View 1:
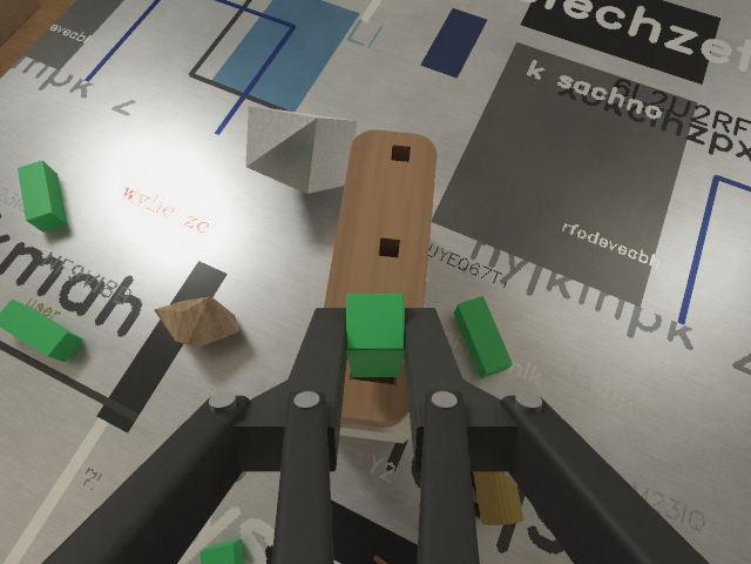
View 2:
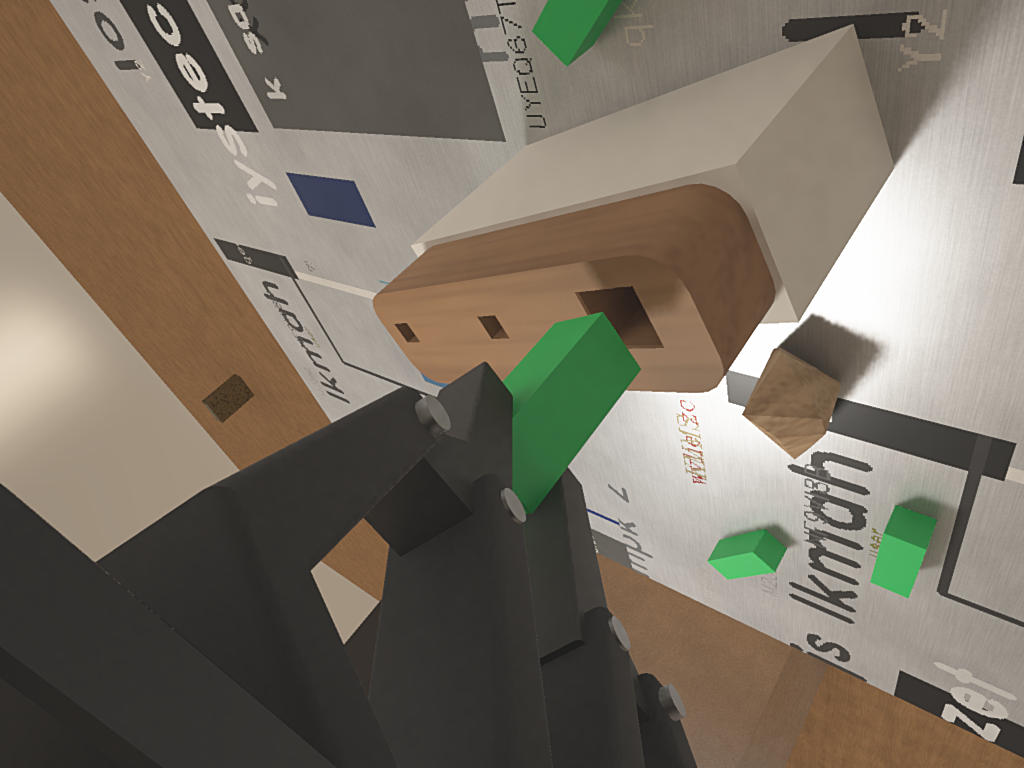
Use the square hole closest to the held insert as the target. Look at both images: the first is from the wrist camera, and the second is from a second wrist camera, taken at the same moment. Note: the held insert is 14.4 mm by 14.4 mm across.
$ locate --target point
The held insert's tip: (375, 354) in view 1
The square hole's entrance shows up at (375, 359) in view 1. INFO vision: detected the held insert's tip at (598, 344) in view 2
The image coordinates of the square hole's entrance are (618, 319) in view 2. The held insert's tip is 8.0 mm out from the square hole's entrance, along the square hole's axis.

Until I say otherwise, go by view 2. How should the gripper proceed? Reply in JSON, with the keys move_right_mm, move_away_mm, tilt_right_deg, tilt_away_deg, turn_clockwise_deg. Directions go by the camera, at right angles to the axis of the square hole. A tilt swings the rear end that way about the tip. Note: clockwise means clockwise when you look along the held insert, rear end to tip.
{"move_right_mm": 0.0, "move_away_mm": 0.0, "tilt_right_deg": 0, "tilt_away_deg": 0, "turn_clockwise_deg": 7}
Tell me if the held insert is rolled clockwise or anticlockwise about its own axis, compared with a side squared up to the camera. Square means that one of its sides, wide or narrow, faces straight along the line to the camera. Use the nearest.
clockwise
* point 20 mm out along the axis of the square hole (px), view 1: (375, 345)
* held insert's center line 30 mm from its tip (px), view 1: (375, 329)
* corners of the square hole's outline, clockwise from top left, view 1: (356, 335), (399, 341), (394, 384), (350, 379)
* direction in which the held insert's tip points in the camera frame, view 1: [0.00, 0.36, 0.93]
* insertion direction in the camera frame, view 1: [0.00, 0.36, 0.93]
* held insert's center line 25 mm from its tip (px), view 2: (526, 430)
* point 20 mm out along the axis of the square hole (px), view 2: (565, 383)
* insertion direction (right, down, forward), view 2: [0.58, -0.66, 0.47]
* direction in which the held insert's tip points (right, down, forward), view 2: [0.58, -0.66, 0.47]
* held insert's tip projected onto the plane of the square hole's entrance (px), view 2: (618, 319)
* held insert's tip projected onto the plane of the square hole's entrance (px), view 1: (375, 359)
